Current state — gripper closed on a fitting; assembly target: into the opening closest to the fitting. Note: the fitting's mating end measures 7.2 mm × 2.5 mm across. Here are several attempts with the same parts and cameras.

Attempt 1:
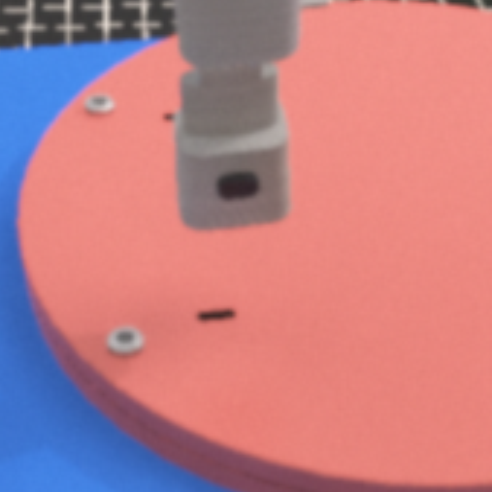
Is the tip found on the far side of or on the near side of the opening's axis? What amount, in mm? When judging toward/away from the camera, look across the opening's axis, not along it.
far side, 0.6 mm
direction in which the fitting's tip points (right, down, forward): [0.00, 0.49, 0.87]

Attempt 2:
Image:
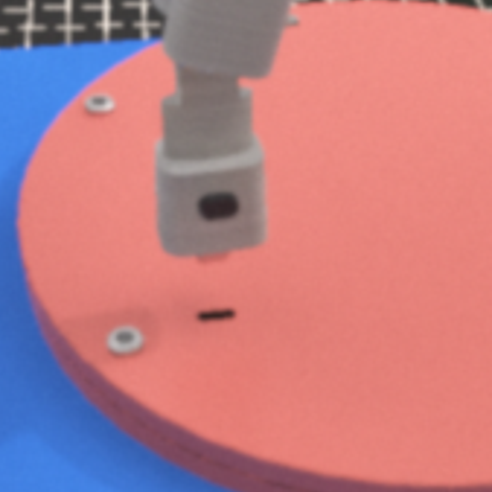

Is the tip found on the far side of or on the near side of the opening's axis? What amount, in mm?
far side, 1.6 mm
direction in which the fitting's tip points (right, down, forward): [-0.01, 0.64, 0.77]

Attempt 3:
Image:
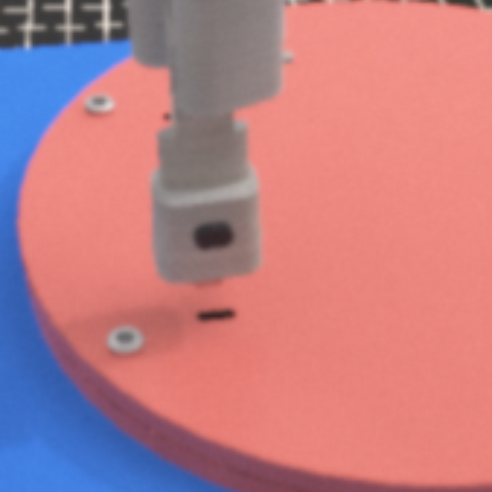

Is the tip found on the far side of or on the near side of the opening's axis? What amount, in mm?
far side, 0.6 mm

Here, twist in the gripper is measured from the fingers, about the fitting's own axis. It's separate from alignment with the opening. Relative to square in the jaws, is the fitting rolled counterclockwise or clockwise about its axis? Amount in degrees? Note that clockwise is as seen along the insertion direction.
clockwise, 17.3°
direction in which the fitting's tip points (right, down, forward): [-0.01, 0.62, 0.78]

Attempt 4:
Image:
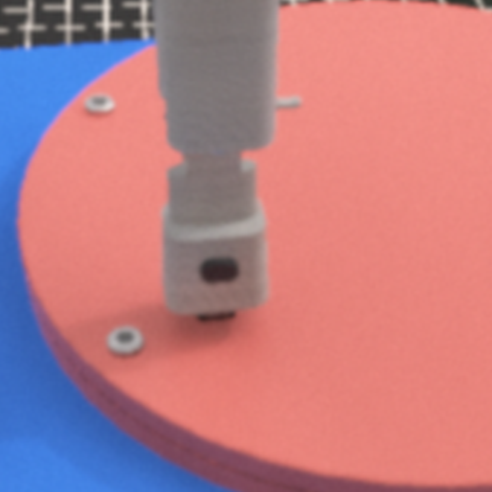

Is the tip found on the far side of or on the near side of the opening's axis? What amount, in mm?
near side, 0.1 mm

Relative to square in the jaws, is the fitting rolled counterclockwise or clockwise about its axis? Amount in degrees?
0.0°
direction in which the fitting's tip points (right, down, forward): [-0.01, 0.62, 0.78]

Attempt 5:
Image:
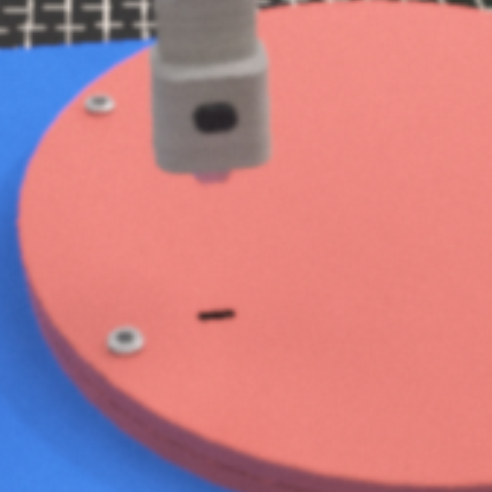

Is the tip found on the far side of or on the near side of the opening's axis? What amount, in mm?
0.0 mm
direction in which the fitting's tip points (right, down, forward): [-0.01, 0.62, 0.78]

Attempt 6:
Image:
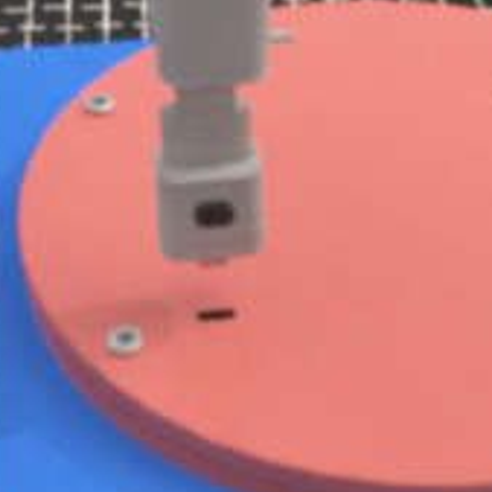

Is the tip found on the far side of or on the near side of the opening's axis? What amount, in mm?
far side, 3.5 mm
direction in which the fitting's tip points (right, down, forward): [0.01, 0.62, 0.78]

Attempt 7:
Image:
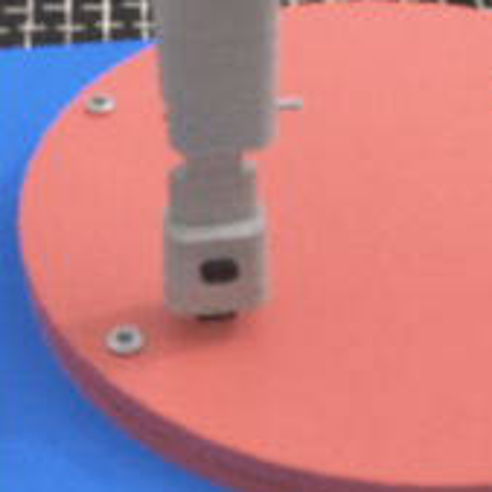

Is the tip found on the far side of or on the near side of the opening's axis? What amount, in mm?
0.0 mm

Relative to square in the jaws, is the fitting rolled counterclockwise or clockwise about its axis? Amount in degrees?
0.0°
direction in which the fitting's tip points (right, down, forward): [-0.01, 0.62, 0.78]

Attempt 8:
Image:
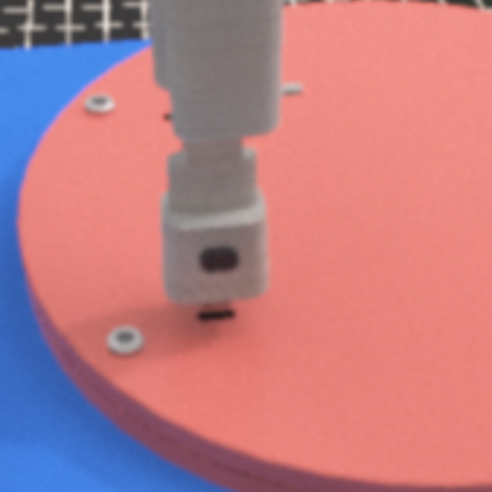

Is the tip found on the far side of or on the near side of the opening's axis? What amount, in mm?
near side, 0.1 mm

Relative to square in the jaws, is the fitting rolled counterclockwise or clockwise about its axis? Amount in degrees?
clockwise, 5.8°
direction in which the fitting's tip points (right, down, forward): [-0.01, 0.62, 0.78]
